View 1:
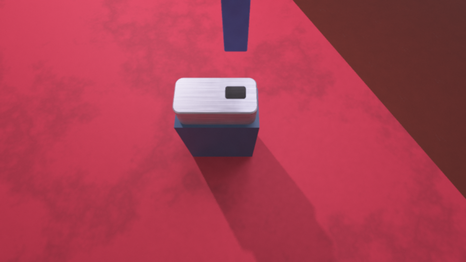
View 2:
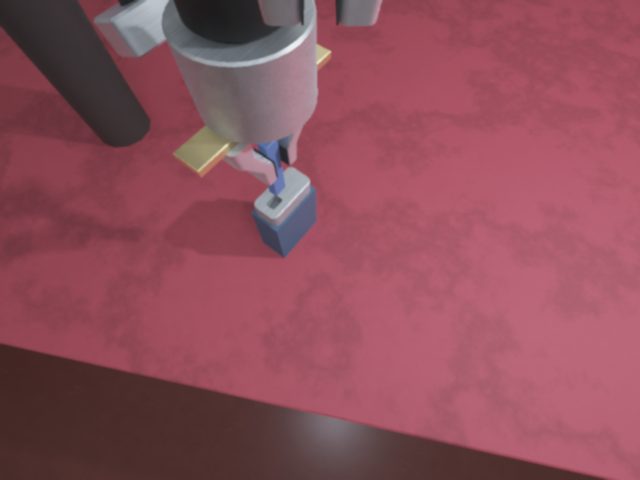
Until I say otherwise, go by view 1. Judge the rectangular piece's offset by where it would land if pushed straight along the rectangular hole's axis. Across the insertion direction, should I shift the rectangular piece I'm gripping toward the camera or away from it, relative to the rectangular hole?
I should shift it toward the camera.
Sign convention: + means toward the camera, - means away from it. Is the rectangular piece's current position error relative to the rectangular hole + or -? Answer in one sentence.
The error is -.
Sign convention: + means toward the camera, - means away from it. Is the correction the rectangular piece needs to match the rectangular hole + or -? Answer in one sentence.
The correction is +.
